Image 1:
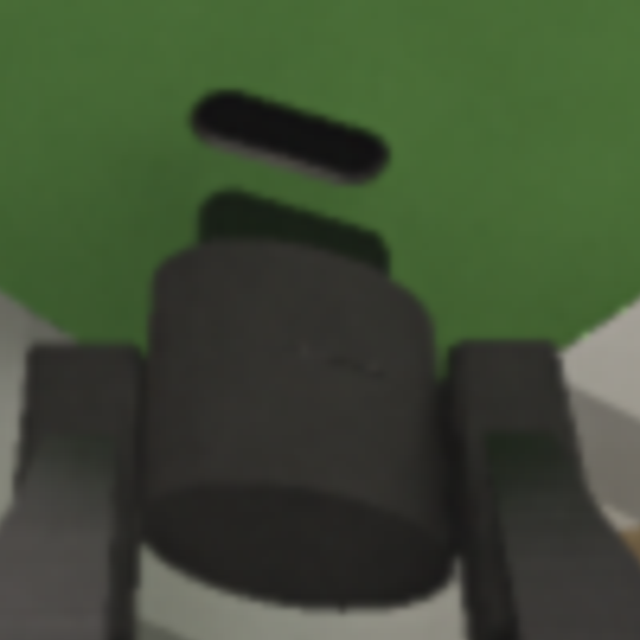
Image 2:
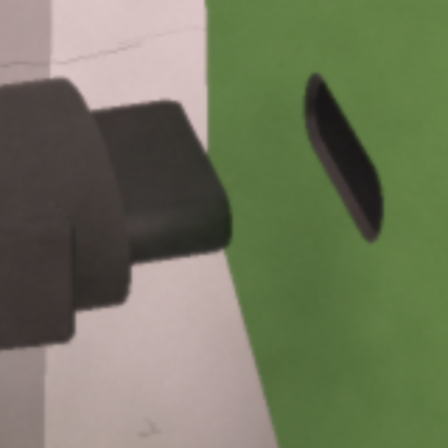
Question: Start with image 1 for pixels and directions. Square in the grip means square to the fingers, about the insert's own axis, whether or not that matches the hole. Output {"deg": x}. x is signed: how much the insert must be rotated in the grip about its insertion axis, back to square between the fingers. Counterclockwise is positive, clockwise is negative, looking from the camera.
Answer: {"deg": 21}

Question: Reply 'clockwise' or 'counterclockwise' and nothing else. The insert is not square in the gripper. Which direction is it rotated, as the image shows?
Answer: clockwise

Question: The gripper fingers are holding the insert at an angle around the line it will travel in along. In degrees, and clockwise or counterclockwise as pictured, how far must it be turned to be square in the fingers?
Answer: 21 degrees, counterclockwise

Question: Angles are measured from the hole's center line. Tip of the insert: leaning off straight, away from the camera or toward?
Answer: Toward

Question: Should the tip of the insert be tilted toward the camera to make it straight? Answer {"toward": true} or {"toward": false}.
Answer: {"toward": false}

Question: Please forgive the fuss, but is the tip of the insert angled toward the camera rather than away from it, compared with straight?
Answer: Yes
